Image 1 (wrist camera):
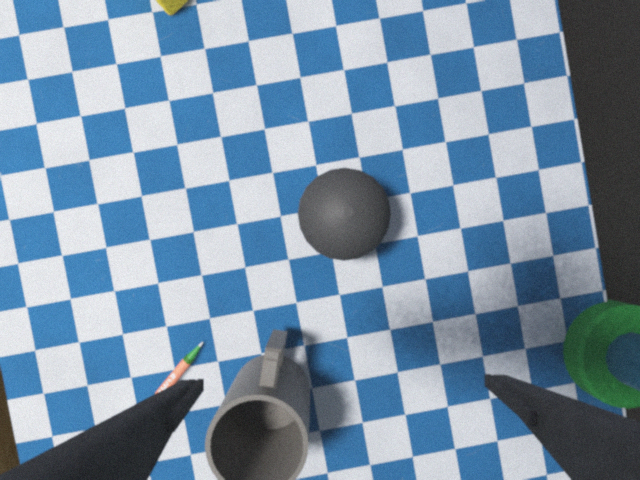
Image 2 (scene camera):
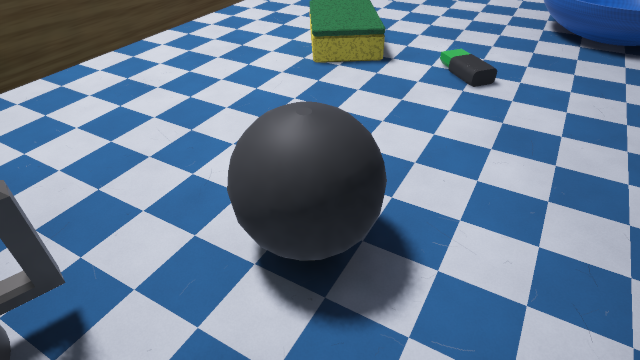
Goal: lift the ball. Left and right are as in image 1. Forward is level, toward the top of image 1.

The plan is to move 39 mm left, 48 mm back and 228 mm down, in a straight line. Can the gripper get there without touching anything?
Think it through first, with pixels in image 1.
Path of the gripper's tip: (345, 382) to (285, 333)
Height above the table: 194 mm to -34 mm
After 202 mm, a finger hits the table at (343, 334).
Answer: No

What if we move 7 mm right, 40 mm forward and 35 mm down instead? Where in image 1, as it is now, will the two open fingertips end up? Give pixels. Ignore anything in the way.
(245, 260) and (462, 257)

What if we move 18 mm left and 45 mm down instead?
(195, 343) and (400, 341)

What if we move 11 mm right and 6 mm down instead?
(241, 376) and (506, 373)
